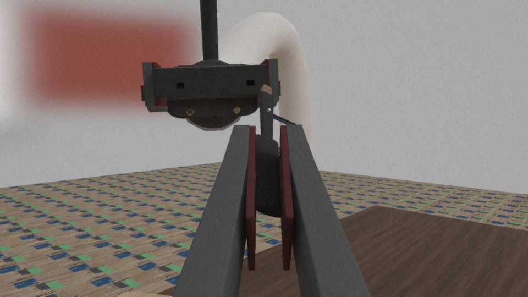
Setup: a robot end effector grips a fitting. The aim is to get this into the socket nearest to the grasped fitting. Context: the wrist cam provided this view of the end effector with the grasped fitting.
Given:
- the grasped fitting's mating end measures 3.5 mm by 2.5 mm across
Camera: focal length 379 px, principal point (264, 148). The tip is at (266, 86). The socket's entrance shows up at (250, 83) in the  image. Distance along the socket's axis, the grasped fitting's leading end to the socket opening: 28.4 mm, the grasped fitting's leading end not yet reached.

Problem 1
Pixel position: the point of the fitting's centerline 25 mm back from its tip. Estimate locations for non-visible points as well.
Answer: (266, 122)

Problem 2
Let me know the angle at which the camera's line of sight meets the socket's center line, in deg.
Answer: 5

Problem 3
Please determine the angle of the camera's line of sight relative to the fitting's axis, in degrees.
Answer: 30

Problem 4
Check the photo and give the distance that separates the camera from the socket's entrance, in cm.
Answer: 18.1 cm

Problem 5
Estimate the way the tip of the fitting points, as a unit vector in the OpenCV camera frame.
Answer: [0.00, -0.63, 0.78]

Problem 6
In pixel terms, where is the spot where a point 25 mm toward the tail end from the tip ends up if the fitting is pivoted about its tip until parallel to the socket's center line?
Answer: (273, 91)

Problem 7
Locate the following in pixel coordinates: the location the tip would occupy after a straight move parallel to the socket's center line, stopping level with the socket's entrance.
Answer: (260, 81)

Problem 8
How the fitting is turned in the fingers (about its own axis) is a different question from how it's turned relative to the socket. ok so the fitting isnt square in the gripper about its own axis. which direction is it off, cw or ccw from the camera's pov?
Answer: cw

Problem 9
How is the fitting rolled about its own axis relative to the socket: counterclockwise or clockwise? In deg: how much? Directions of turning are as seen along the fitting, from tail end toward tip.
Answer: Unclear from this view: probably between 48 degrees clockwise and 16 degrees clockwise. I'd look again from closer, or from another side.

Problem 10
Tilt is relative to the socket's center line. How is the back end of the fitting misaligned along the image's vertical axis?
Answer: Tilted down

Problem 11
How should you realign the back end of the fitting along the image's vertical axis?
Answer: Tilt it up

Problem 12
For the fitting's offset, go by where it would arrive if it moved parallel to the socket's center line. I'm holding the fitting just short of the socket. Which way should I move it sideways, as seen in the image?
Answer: Left.

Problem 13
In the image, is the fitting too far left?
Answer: No

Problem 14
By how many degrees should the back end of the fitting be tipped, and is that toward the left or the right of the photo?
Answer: 5°, toward the right.

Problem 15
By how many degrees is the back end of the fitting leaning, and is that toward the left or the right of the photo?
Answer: 5°, toward the left.
